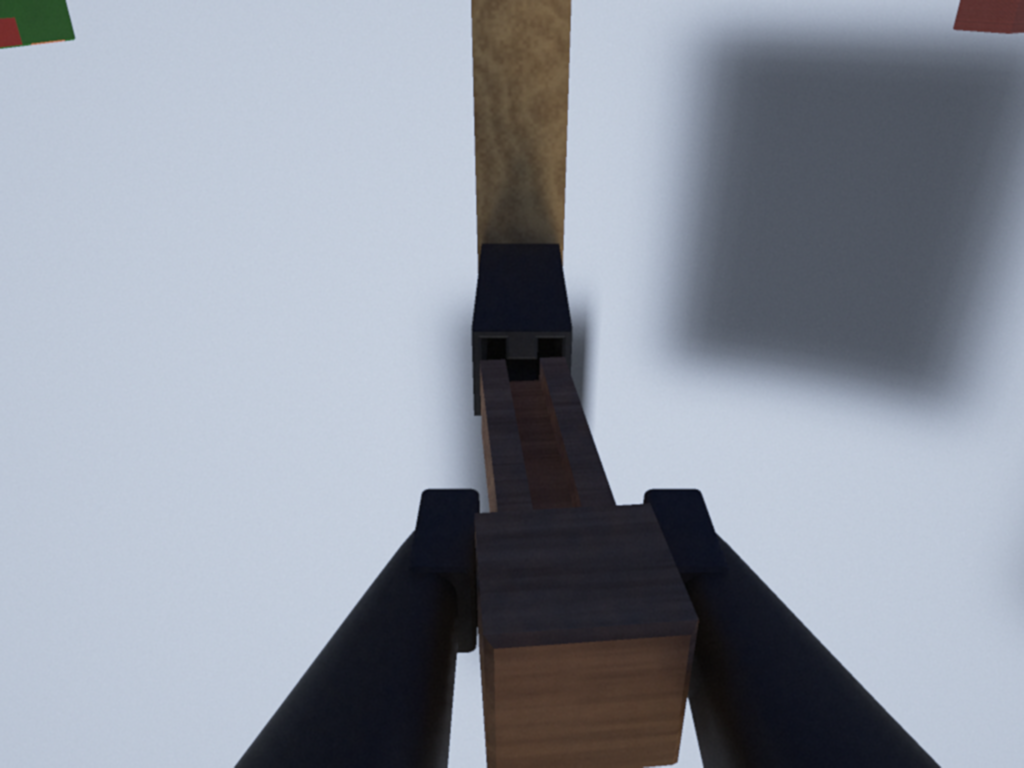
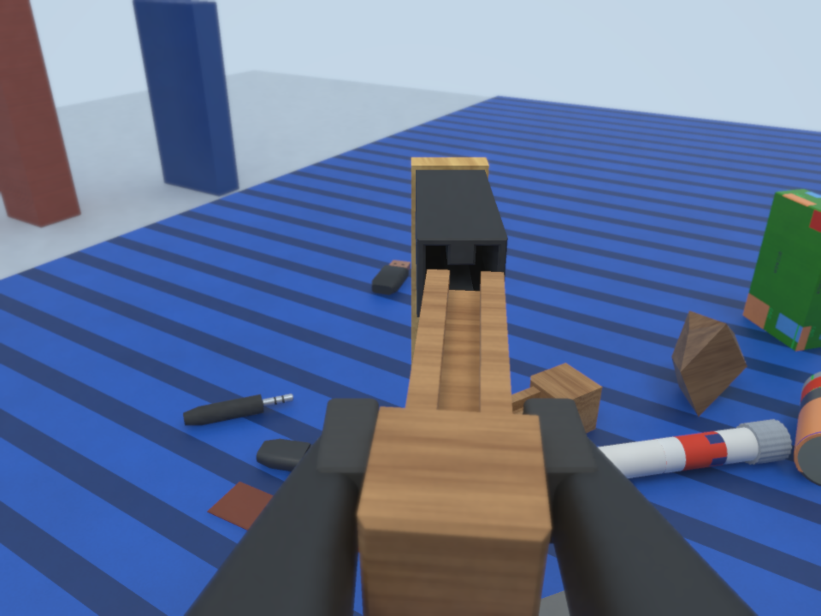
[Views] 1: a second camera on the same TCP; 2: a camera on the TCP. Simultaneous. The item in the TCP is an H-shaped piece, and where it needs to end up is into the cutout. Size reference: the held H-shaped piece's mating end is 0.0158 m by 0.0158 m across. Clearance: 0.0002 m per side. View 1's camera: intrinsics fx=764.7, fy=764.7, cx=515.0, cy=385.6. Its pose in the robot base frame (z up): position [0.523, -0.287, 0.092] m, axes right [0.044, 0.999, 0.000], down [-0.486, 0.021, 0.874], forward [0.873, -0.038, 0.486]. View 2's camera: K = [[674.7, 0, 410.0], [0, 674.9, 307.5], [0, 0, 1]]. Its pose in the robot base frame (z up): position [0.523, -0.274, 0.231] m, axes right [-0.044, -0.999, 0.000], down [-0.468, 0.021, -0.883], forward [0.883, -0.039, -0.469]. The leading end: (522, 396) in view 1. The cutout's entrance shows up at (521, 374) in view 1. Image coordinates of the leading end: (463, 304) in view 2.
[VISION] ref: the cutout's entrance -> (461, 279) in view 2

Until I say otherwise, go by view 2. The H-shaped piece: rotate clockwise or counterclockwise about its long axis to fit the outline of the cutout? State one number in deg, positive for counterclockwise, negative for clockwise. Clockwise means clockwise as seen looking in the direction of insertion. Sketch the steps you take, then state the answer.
Across its leading end, its midline runs from (426, 302) to (501, 305)
Matched to the cutout, that would run from (426, 302) to (501, 305)
So it's rolled about 0°
=> 0
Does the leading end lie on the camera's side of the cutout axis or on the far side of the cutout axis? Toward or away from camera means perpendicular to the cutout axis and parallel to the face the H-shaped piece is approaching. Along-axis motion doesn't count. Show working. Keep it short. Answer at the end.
View 2: leading end at (463, 304), cutout at (461, 279)
View 1: leading end at (522, 396), cutout at (521, 374)
Let g be the gap along the axis, d the offset away from view 2's camera, and s the offset to the right in view 2
s ≈ -0.2 mm
In view 2 it looks 5.2 mm out along the axis: 0.44 g + 0.9 d = 5.2
In view 1 it looks 4.1 mm out along the axis: 0.47 g - 0.87 d + 0.13 s = 4.1
Solving: g = 10.2 mm, d = 0.8 mm
=> far side
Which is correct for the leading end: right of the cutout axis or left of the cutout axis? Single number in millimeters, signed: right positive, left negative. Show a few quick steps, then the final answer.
Leading end at (463, 304), cutout at (461, 279)
Gap along the axis ≈ 10.2 mm
Pushed straight in, it lands at (460, 283)
Its miss has a component of 0.8 px left
Scale that way ≈ 4.44 px/mm
Offset = 0.8 / 4.44 = 0.2 mm
=> -0.2
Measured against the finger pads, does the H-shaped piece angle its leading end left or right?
right
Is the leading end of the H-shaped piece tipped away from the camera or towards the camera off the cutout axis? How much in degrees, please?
1° towards
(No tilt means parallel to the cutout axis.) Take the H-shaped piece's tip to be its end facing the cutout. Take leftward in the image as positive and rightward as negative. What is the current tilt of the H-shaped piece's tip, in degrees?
-5°
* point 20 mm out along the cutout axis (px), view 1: (522, 427)
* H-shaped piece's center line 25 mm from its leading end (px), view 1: (537, 469)
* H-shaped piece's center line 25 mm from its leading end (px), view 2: (460, 371)
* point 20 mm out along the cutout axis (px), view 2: (467, 323)
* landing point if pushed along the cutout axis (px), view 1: (522, 371)
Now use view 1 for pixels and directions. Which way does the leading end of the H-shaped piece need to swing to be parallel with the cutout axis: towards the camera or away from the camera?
towards
